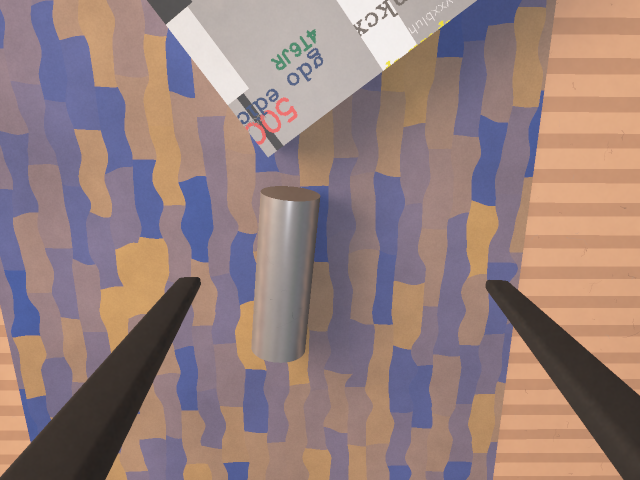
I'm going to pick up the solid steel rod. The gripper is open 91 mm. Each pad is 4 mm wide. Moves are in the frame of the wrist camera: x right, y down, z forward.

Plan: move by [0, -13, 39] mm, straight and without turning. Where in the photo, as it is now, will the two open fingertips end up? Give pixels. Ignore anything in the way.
[222, 239] and [453, 242]

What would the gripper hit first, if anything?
Nothing
